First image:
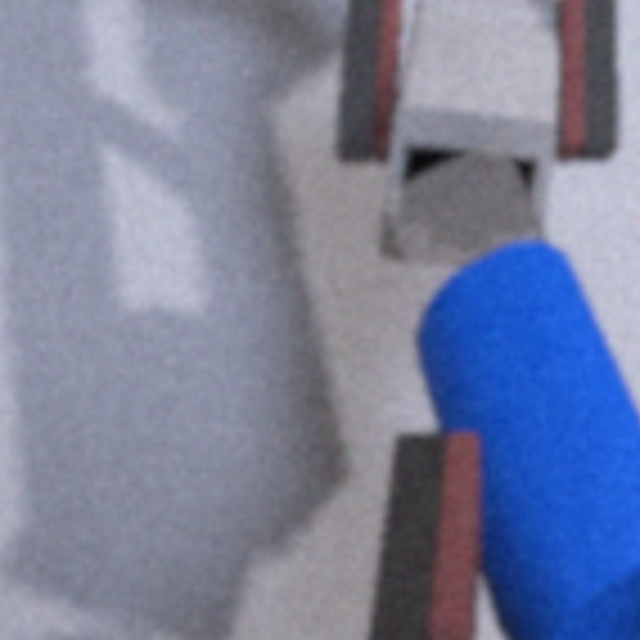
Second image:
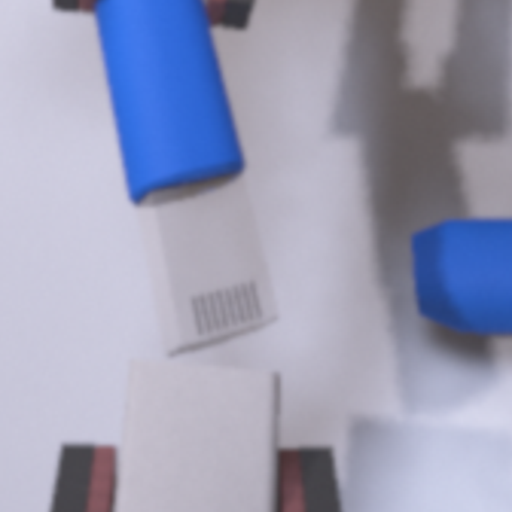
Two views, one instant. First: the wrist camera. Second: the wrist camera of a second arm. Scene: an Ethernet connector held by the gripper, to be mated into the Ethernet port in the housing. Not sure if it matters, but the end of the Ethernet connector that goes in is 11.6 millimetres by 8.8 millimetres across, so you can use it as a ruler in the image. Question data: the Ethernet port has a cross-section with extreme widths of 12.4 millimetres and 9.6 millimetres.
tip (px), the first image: (451, 193)
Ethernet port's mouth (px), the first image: (467, 190)
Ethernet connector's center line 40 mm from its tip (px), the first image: (601, 592)
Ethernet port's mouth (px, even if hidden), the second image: (208, 369)
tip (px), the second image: (222, 338)
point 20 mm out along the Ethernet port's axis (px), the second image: (221, 164)
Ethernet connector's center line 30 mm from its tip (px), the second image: (160, 60)
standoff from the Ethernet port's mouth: 3 mm
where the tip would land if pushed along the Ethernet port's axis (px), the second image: (220, 370)
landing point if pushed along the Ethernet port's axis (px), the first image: (454, 173)
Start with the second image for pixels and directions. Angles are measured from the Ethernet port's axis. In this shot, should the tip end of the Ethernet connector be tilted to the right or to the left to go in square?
It should be tilted to the left.
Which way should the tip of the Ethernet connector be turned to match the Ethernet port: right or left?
Left
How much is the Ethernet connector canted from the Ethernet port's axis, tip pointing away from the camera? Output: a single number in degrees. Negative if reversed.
-1
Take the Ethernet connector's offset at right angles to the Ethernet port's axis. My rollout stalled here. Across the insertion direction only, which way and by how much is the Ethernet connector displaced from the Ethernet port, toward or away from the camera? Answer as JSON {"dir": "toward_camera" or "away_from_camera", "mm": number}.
{"dir": "toward_camera", "mm": 2}
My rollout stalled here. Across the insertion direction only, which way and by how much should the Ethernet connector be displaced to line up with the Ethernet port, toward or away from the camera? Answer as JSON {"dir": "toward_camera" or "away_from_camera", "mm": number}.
{"dir": "away_from_camera", "mm": 2}
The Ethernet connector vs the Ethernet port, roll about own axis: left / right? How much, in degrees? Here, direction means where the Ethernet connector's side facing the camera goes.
right, 22°
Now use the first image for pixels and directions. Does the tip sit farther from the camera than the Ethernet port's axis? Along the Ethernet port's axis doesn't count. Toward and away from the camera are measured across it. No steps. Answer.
no
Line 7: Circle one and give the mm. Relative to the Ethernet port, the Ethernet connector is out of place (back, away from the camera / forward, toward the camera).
Forward, toward the camera, 2 mm
